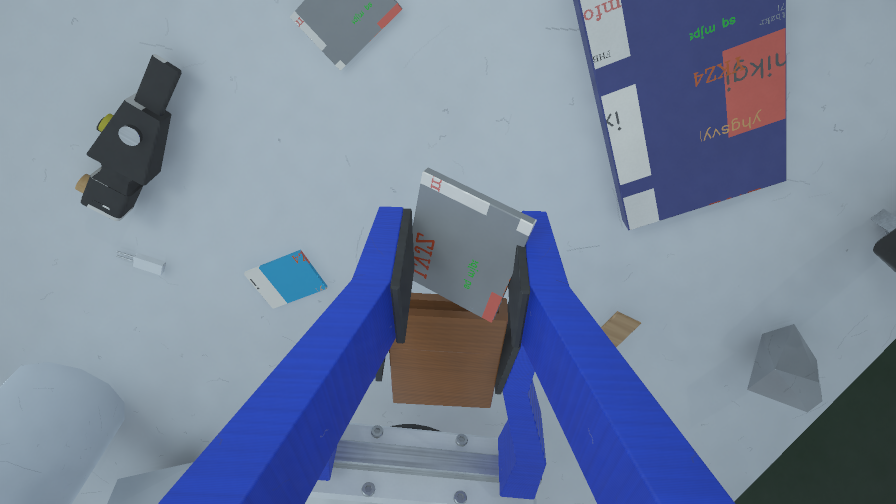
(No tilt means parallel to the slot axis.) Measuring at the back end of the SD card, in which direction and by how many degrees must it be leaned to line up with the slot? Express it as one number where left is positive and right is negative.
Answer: +8°
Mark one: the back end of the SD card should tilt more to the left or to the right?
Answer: left
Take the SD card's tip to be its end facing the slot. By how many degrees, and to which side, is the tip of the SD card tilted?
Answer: 8° to the left
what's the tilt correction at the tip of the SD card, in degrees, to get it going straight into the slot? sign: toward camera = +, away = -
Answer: +3°
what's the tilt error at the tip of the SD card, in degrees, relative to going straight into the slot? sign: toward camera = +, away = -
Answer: -3°
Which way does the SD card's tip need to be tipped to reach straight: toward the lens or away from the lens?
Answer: Toward the lens, by 3°.
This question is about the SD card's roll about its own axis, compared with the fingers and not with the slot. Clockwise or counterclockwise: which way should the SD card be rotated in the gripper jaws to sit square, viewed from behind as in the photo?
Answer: Counterclockwise
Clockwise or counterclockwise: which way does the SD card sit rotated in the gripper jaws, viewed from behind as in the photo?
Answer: Clockwise
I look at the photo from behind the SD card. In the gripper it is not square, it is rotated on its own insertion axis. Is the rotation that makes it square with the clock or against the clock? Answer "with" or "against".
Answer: against
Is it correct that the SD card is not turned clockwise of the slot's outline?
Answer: No
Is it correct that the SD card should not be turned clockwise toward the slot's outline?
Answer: Yes
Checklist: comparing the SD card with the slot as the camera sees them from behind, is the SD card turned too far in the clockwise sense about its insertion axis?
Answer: Yes
